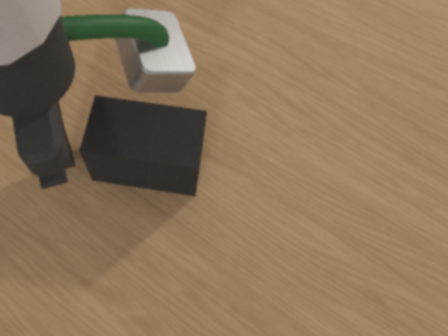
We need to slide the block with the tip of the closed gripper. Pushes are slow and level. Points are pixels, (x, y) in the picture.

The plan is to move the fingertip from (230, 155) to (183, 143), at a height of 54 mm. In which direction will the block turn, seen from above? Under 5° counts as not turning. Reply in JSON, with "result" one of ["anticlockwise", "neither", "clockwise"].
{"result": "neither"}
